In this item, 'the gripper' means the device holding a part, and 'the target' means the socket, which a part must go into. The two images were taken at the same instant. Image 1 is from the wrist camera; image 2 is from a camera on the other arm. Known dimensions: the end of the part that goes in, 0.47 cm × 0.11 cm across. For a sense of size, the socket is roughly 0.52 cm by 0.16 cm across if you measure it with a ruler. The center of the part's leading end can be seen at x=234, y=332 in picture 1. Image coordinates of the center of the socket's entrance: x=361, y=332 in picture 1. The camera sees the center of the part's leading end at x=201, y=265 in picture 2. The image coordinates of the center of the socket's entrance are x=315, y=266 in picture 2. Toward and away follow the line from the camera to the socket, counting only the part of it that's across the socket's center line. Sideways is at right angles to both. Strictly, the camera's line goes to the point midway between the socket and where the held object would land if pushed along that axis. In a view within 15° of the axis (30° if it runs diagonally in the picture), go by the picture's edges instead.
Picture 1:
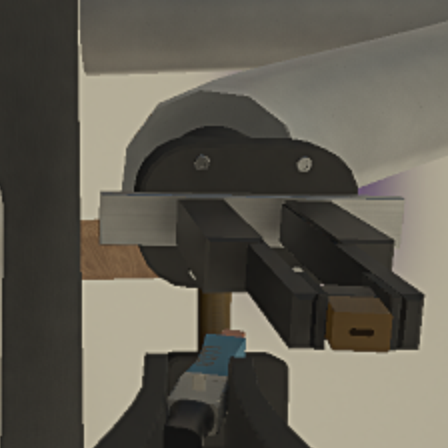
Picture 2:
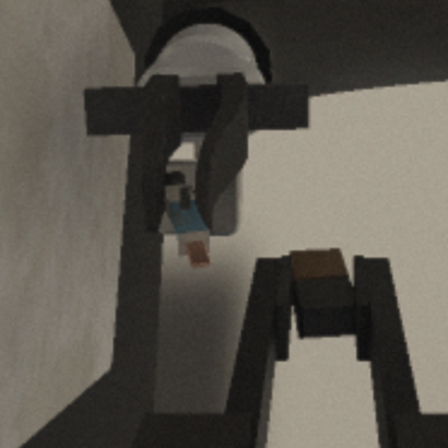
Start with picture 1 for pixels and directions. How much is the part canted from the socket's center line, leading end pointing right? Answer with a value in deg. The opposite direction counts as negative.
10.3
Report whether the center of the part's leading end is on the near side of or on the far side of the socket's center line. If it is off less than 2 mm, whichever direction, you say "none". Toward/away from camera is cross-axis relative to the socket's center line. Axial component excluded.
Near side
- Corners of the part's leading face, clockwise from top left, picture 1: x=223, y=328, x=245, y=330, x=245, y=336, x=222, y=333
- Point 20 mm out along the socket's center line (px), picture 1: x=381, y=363
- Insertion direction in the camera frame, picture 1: [0.07, -0.24, 0.97]
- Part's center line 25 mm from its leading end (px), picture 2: x=187, y=223
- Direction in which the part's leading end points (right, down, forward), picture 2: [0.31, 0.21, -0.93]
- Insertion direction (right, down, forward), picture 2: [0.11, 0.21, -0.97]
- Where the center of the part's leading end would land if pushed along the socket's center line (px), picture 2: x=200, y=271
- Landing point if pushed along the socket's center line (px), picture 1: x=233, y=328
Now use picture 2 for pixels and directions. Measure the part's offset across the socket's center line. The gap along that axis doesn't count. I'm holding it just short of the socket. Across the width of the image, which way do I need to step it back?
To the right.
